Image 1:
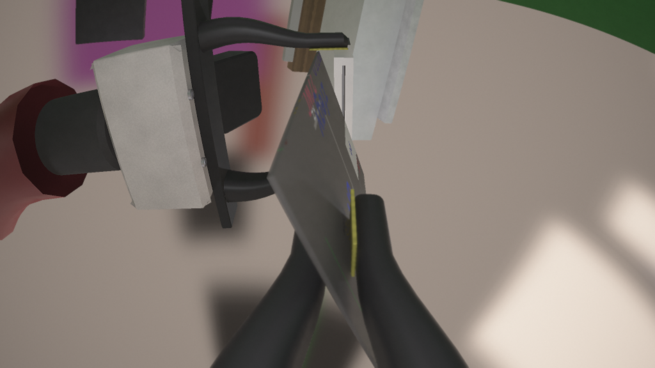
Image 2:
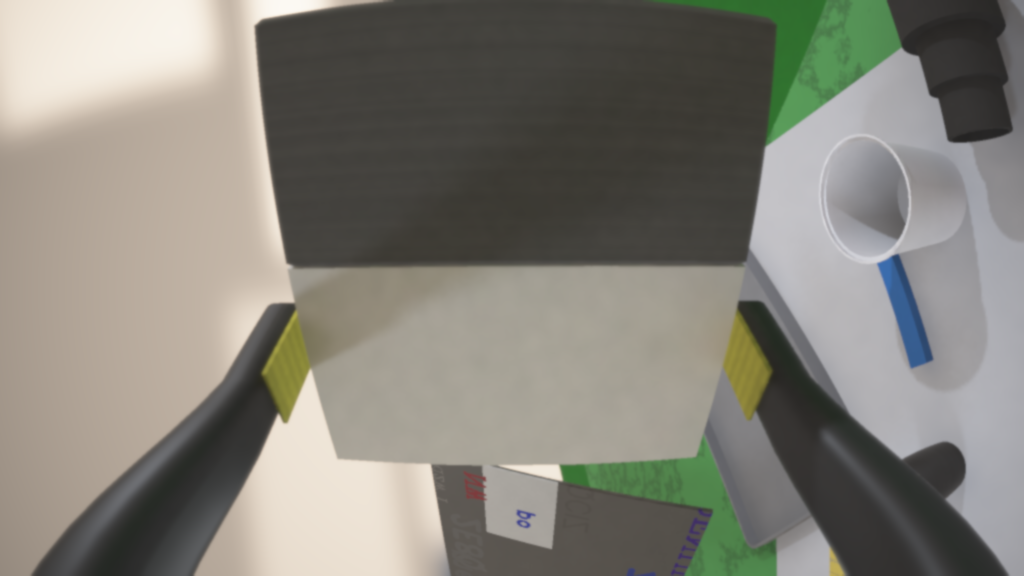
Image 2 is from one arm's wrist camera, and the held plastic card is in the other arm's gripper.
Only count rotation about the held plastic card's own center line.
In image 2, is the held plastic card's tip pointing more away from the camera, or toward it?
Toward
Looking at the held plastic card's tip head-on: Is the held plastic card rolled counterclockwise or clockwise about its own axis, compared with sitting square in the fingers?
Clockwise
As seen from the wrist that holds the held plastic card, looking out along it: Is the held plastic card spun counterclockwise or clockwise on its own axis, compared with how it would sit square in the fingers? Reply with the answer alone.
Counterclockwise
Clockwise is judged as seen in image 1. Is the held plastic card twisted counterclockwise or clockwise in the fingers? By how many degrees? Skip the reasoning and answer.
19 deg counterclockwise
